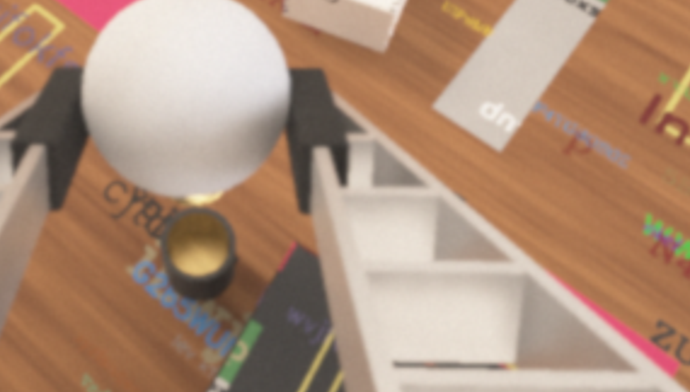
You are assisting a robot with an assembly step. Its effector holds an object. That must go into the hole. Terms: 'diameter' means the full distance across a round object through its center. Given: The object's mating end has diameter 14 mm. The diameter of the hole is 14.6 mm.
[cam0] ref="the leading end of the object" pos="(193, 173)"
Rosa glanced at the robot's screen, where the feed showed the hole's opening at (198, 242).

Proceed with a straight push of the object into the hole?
Yes. It's lined up and straight, so guide it straight in.
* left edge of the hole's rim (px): (166, 245)
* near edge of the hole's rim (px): (200, 274)
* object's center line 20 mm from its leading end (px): (189, 127)
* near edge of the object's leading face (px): (196, 207)
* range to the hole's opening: 19.5 cm
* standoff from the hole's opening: 41 mm
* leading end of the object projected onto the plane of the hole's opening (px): (199, 242)
